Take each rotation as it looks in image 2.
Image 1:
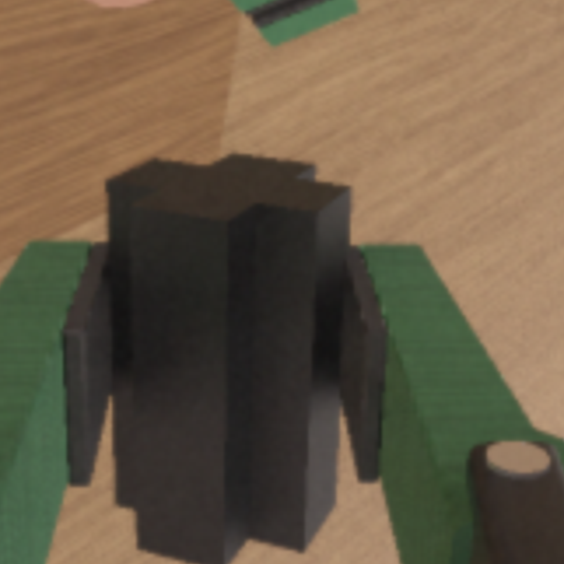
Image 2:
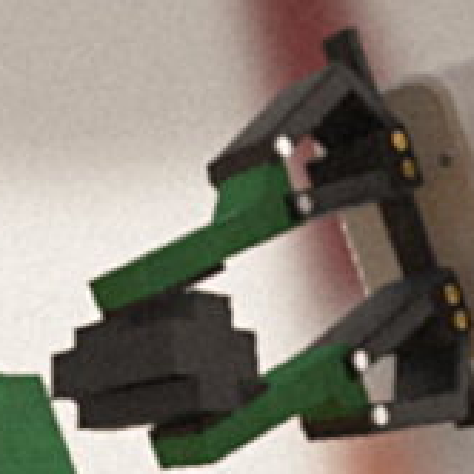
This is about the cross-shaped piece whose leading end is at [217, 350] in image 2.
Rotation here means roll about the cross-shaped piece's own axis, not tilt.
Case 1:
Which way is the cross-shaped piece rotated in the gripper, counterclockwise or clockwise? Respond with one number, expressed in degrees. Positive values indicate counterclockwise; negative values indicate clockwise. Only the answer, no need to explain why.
-25
